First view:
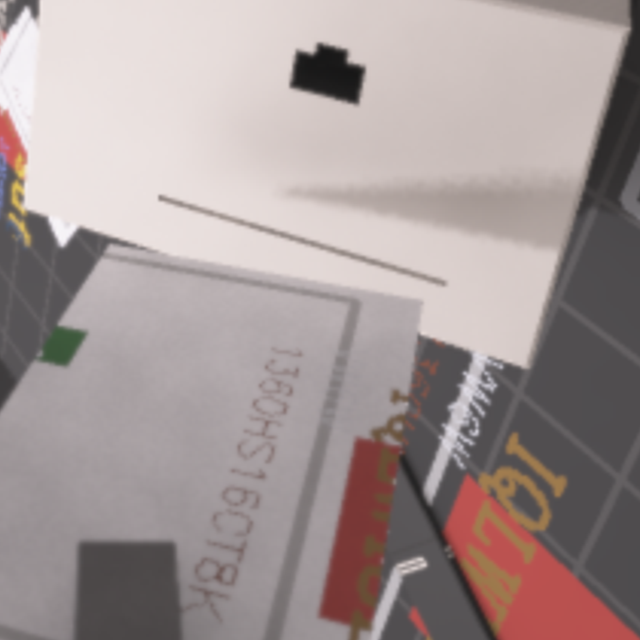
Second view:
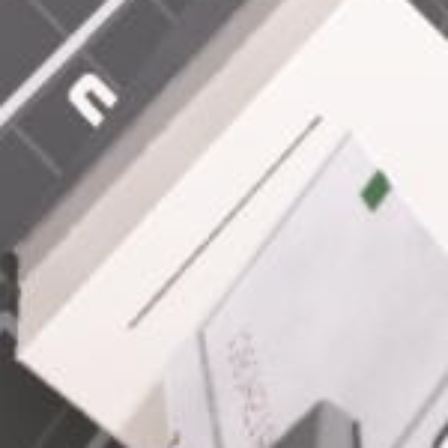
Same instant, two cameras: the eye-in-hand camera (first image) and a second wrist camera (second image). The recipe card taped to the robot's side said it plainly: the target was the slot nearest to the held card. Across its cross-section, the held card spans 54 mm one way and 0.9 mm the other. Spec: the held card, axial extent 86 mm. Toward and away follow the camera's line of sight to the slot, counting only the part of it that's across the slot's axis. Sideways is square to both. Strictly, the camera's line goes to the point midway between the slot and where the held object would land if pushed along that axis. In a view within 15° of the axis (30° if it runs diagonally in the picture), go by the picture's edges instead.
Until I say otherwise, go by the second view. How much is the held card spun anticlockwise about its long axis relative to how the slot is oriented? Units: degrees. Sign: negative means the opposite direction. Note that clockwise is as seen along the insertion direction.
6.3

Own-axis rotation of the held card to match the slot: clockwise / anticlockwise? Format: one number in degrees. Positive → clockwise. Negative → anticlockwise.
6.3

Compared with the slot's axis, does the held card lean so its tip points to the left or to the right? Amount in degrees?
right, 3.9°

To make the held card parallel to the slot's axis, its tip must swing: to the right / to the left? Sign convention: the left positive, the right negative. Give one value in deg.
3.9

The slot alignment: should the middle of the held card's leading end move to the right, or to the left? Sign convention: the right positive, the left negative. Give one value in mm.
-2.9

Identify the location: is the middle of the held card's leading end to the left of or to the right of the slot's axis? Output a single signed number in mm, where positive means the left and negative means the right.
-2.9

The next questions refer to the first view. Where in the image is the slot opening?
(296, 238)

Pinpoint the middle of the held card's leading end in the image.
(259, 272)

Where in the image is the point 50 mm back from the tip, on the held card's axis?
(176, 477)

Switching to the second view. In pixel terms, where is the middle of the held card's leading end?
(257, 247)

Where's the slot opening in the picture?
(226, 221)

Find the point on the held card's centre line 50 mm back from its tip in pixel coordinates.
(304, 385)

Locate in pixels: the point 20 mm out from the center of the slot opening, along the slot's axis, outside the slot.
(244, 257)

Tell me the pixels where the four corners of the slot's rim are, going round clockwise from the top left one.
(314, 119), (319, 123), (134, 327), (129, 323)

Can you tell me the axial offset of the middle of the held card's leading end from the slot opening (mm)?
16.9 mm

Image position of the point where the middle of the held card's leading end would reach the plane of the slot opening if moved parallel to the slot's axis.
(241, 217)

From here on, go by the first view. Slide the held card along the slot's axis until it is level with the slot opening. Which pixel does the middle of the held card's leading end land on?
(285, 226)

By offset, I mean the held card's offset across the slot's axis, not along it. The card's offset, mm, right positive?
-2.8 mm

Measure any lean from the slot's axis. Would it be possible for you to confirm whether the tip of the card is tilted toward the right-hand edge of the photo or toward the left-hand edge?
It is tilted toward the left-hand edge.
